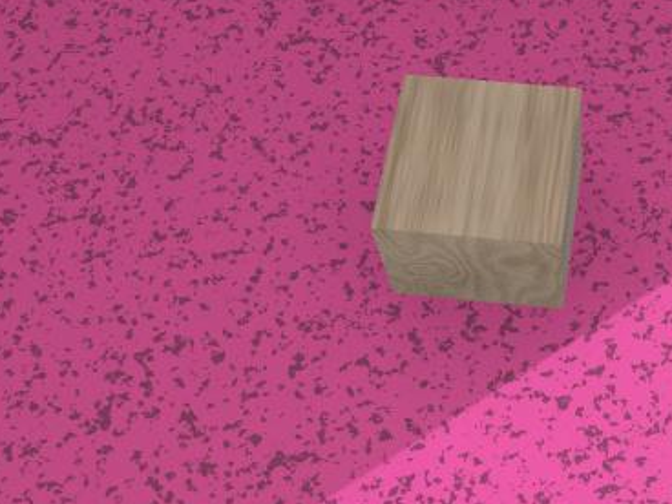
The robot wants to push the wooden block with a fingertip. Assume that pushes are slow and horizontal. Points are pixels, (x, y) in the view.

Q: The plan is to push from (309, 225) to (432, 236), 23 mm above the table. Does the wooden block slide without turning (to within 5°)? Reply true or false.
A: false
